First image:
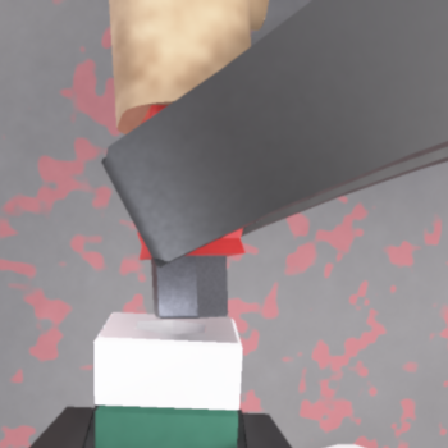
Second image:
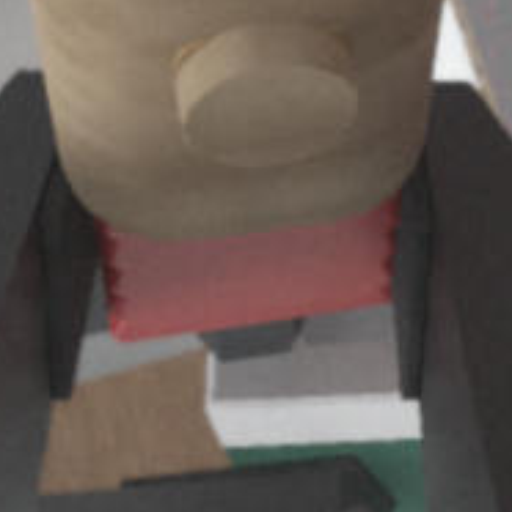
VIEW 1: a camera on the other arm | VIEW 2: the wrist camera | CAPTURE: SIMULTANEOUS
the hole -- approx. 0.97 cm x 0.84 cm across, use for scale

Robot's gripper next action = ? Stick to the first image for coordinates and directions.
Swing the grasped insert's tail end 4° right and 7° closer to the camera, pivoting on its tip. Roll it 10° clockwise, as seen from its tail end. Move the grasped insert 2.2 mm left and 6.0 mm farther from the camera. Then guide it straight in.
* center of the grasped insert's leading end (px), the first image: (190, 317)
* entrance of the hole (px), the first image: (171, 326)
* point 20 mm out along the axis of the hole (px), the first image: (175, 149)
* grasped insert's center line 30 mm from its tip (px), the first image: (178, 24)
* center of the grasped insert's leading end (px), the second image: (247, 306)
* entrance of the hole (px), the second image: (343, 284)
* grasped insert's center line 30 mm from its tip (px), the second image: (242, 15)
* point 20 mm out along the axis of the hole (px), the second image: (314, 135)
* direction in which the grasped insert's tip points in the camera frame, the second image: [-0.11, 0.56, 0.82]
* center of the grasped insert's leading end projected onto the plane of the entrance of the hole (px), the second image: (251, 321)
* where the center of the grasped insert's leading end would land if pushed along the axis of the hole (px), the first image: (190, 337)
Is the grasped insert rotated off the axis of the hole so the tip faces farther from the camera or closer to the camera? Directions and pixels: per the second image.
closer
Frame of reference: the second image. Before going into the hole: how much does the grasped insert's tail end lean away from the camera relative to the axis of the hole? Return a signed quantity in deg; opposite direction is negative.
3
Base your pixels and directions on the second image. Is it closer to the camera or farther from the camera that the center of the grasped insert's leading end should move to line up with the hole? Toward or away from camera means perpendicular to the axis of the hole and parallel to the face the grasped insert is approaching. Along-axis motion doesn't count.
farther
